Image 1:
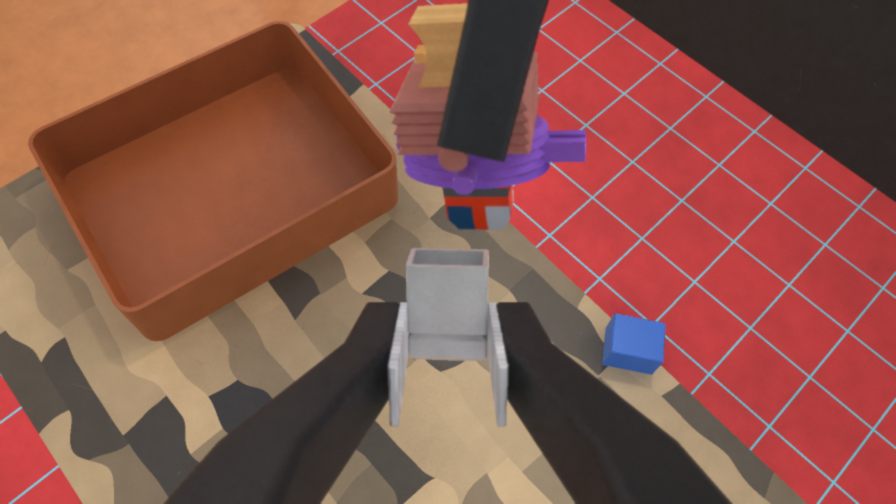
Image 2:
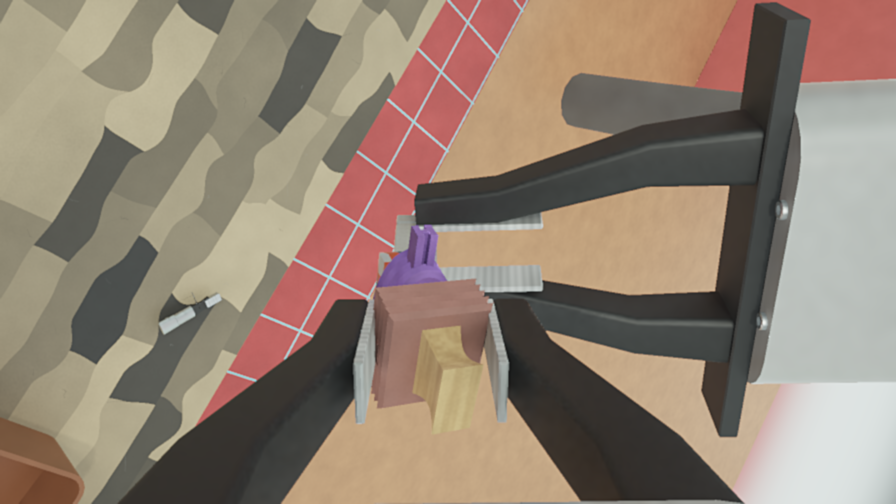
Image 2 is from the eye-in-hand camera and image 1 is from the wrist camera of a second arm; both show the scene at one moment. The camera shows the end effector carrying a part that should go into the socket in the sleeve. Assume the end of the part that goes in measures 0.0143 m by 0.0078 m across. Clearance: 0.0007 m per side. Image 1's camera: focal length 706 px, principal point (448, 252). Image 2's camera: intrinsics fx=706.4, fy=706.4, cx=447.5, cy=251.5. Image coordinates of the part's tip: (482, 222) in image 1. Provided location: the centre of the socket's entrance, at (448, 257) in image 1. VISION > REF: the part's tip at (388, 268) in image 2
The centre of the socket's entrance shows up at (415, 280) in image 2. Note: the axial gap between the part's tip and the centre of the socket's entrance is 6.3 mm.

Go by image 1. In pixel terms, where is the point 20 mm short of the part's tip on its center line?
(474, 148)

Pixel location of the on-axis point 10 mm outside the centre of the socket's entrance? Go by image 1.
(448, 215)

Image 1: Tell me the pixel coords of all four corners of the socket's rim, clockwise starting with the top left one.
(416, 249), (483, 251), (482, 265), (411, 264)

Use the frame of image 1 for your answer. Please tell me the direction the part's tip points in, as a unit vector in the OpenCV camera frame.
[0.12, 0.77, 0.63]

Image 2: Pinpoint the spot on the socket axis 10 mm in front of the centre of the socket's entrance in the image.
(414, 300)

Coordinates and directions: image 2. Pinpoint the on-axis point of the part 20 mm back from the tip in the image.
(412, 314)

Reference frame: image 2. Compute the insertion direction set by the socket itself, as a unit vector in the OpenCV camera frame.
[-0.02, -0.48, 0.88]

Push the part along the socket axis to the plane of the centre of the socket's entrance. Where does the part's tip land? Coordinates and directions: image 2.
(389, 256)

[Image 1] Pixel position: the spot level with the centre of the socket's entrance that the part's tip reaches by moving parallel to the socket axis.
(482, 247)

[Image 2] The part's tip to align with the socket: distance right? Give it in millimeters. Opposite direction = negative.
8

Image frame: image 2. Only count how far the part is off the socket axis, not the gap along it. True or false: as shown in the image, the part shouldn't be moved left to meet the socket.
True

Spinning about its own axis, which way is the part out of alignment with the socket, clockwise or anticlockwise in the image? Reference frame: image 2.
It's out clockwise.

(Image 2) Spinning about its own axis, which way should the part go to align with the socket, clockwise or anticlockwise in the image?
It should go anticlockwise.

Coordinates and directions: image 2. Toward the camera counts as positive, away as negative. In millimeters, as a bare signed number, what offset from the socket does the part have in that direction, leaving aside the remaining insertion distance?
7

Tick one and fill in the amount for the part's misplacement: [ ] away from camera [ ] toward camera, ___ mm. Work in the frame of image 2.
Toward camera, 7 mm

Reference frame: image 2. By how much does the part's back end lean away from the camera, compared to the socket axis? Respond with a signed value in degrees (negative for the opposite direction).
4

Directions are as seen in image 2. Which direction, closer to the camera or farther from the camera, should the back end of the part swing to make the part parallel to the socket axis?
Closer

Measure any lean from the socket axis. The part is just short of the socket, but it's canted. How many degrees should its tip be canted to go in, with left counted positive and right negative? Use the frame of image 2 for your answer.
-20°

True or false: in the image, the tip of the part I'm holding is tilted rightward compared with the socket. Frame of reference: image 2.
False

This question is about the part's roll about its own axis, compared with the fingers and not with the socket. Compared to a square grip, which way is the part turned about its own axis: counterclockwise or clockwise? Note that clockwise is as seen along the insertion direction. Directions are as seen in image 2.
Clockwise

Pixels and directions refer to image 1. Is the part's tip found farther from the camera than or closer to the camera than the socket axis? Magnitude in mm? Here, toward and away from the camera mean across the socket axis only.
7 mm farther

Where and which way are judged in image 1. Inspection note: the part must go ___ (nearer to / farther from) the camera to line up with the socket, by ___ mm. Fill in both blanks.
Nearer to, 7 mm
